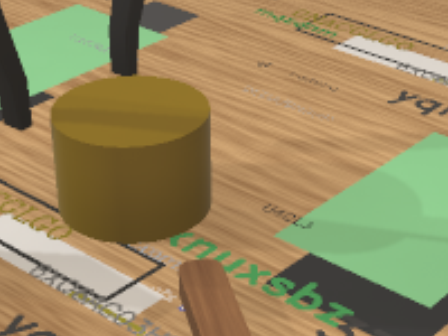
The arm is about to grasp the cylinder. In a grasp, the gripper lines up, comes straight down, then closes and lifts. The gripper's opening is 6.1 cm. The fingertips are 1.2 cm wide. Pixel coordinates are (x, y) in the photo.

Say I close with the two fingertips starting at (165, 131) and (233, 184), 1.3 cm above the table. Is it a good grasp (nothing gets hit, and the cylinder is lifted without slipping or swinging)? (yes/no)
no
